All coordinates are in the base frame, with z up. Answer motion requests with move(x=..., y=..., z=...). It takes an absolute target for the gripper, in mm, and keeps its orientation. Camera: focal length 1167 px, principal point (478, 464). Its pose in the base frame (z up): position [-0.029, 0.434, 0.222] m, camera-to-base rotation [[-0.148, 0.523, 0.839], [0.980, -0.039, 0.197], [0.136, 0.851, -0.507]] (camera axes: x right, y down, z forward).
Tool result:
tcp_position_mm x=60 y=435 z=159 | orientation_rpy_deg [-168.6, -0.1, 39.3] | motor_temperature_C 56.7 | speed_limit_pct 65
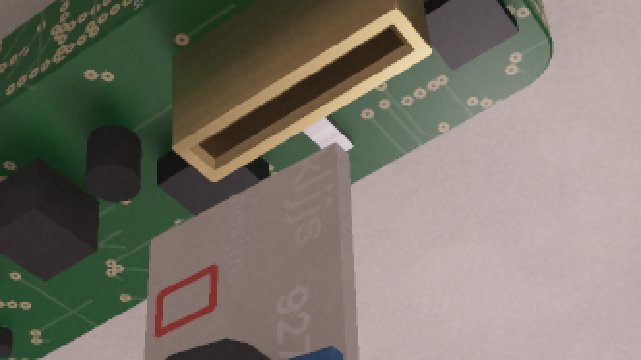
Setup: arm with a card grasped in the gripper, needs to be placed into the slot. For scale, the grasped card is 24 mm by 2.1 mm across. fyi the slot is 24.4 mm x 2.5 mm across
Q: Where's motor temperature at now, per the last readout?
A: 56.7 C
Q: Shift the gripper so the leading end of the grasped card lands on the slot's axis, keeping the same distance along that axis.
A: move(x=54, y=441, z=159)
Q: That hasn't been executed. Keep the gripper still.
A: move(x=60, y=435, z=159)
